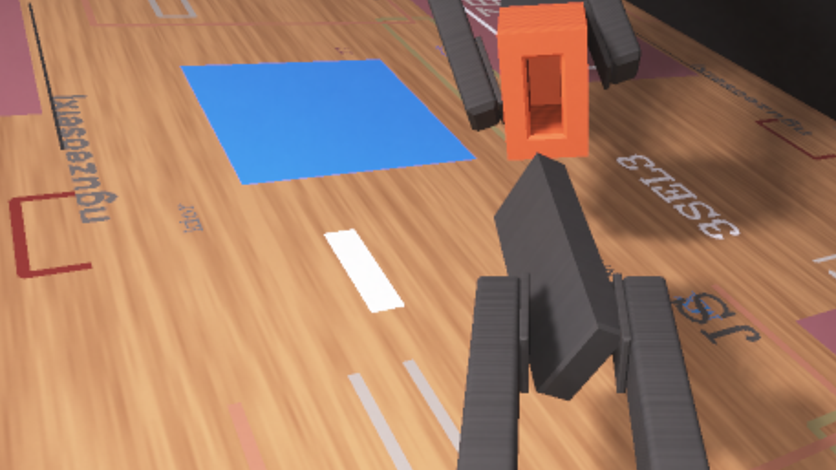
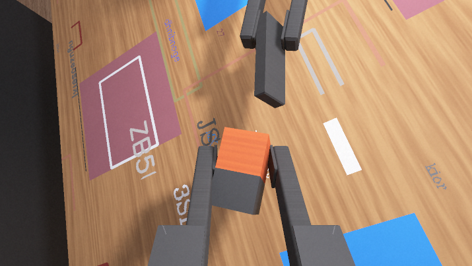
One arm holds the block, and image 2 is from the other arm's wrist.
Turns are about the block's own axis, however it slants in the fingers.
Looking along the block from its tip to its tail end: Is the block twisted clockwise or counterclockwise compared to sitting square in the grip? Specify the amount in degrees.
counterclockwise, 32.3°

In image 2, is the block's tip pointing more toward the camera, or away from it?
toward

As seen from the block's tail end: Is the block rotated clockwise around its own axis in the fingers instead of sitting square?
yes

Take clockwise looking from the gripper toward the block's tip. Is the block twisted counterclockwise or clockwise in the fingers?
clockwise

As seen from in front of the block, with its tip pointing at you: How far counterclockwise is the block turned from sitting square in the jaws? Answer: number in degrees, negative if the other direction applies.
32.3
